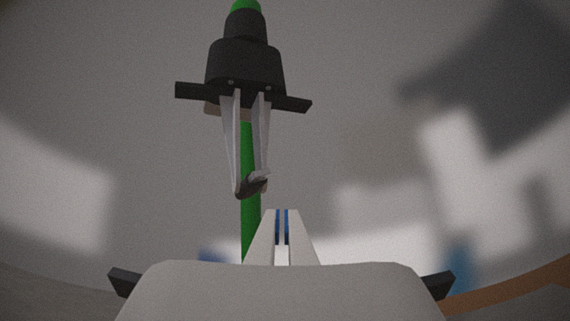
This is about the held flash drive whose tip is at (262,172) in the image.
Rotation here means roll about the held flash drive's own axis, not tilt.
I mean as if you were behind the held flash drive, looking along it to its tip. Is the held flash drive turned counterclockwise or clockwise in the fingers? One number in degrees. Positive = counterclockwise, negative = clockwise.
-18
